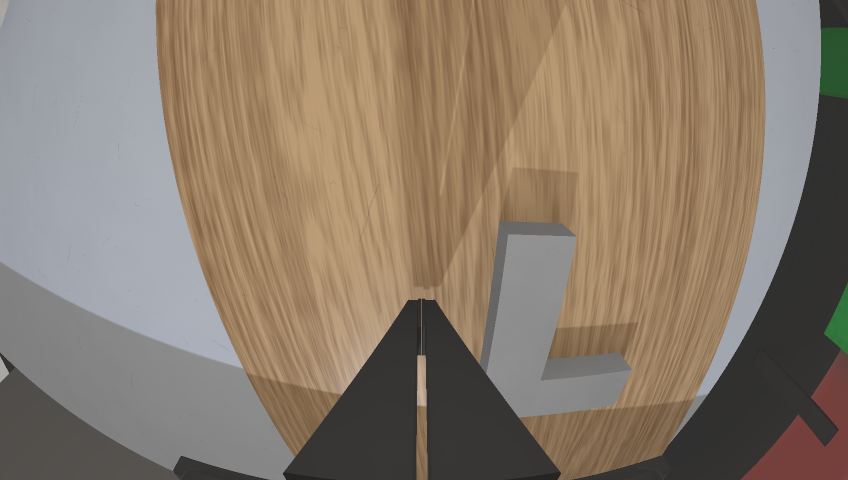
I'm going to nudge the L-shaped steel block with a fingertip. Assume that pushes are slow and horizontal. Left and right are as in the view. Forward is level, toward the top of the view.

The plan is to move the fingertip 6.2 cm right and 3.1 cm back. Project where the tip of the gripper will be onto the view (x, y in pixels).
(550, 361)

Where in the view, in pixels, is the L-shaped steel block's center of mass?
(541, 354)

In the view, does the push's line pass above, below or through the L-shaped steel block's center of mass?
Through it

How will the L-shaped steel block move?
It slides along with almost no turn.

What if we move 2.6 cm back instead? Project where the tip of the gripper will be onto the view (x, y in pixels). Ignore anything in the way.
(421, 360)

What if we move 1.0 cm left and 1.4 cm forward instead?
(396, 282)

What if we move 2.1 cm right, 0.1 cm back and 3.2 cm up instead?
(485, 365)
